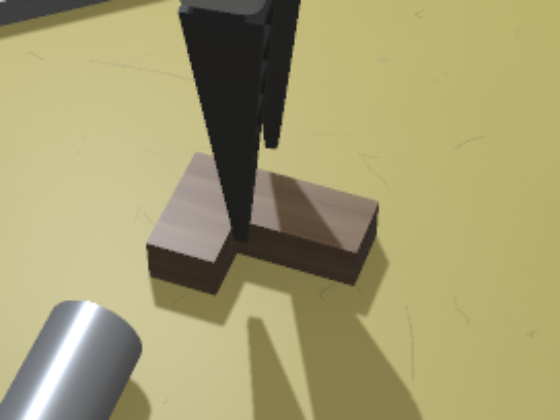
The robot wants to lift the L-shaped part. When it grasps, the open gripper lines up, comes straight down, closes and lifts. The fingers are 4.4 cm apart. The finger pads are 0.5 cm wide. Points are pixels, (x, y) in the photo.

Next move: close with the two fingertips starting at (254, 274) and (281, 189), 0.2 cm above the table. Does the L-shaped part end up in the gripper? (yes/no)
yes
